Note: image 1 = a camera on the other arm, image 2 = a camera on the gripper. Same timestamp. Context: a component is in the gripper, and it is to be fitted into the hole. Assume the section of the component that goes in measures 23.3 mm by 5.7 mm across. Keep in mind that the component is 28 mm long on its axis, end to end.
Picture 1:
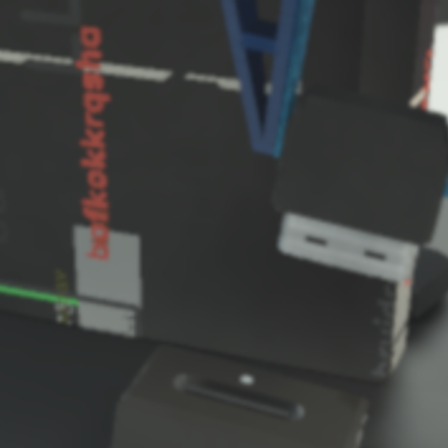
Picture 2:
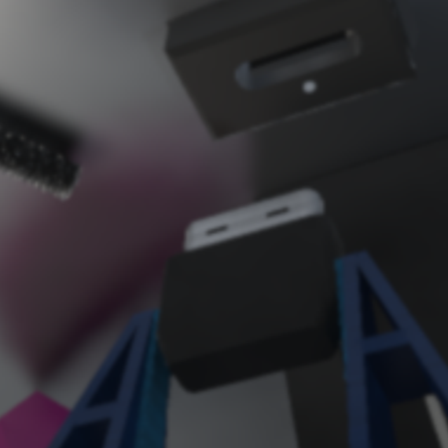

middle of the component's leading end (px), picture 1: (344, 261)
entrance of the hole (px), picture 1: (238, 396)
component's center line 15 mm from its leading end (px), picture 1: (361, 179)
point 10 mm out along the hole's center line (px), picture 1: (246, 348)
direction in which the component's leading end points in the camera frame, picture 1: [-0.17, 0.85, 0.50]
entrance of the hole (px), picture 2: (298, 60)
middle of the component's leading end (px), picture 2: (254, 217)
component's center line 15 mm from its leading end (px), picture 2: (252, 287)
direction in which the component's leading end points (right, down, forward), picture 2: [0.00, -0.55, 0.83]
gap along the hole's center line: 25.8 mm
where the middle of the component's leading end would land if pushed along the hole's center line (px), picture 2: (255, 122)
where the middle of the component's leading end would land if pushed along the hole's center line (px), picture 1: (316, 387)
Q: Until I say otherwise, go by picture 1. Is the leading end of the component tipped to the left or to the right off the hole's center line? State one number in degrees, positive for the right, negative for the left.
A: 0
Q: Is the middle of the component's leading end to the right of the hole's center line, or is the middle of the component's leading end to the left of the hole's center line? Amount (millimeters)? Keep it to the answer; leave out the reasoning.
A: right, 13.5 mm
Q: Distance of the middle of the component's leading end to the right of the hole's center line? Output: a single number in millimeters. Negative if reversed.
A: +13.5
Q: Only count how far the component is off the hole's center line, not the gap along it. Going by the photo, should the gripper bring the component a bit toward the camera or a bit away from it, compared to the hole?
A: A bit toward the camera, 8.4 mm.
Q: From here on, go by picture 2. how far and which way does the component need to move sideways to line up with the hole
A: 8.0 mm right
